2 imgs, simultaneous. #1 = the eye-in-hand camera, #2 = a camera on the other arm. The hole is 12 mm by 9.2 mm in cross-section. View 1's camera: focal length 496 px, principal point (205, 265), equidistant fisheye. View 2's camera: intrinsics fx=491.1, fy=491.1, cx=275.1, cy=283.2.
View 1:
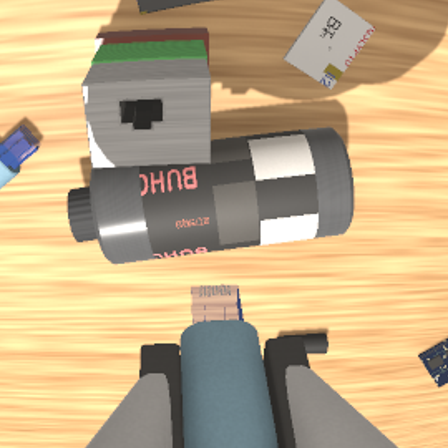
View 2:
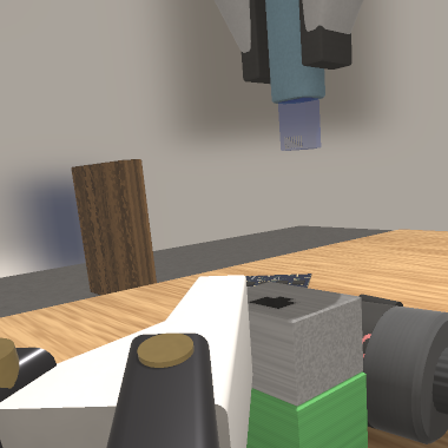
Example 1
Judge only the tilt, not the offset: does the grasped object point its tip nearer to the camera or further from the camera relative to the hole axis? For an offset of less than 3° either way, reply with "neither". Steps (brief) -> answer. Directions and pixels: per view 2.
Tip at (300, 149)
30 mm back along its center line: (295, 48)
If it were straight, that would be at (295, 48)
The difference has a component of 0.0 px nearer to the camera
At about 0.79 px/mm, that's 0.0 / 0.79 = 0.0 mm
Its rear end leans asin(0.0 / 30) = 0° that way
Answer: neither
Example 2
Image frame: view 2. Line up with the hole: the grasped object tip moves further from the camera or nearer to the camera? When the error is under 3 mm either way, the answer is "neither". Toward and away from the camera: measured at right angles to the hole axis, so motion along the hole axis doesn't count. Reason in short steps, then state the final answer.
View 2: tip at (300, 149), hole at (272, 302)
View 1: tip at (214, 294), hole at (141, 111)
Let g be the gap along the axis, d the offset away from view 2's camera, and s the offset to the right in view 2
s ≈ 11.1 mm
In view 2 it looks 48.5 mm out along the axis: 0.97 g + 0.26 d - 0.01 s = 48.5
In view 1 it looks 23.8 mm across the axis (right is positive): 0.83 d - 0.56 s = 23.8
Solving: g = 40.4 mm, d = 36.2 mm
Answer: nearer
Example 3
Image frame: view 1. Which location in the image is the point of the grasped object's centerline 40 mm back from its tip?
(229, 430)
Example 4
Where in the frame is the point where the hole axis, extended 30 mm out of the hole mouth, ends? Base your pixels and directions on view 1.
(134, 157)
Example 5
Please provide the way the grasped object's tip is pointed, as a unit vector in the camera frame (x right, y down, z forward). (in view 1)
[-0.06, -0.63, 0.78]
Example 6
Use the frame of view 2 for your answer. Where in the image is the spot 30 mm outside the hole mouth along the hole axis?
(264, 189)
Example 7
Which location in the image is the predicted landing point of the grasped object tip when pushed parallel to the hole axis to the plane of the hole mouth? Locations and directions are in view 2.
(307, 272)
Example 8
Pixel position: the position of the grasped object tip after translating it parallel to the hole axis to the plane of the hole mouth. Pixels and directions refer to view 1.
(204, 208)
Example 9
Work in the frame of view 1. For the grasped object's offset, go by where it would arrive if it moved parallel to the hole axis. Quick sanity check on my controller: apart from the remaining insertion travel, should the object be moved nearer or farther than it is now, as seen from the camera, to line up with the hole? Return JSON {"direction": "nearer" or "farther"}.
{"direction": "nearer"}
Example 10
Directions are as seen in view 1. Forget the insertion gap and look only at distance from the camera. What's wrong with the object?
Too far from the camera.
